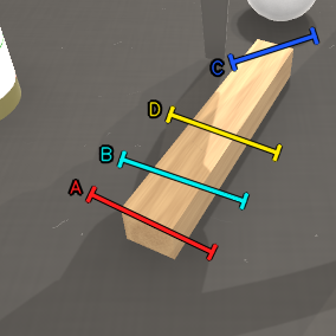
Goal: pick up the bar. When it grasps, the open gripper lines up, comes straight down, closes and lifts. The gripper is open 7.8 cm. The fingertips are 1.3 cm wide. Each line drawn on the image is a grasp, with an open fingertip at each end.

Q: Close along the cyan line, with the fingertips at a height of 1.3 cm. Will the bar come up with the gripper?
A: Yes.
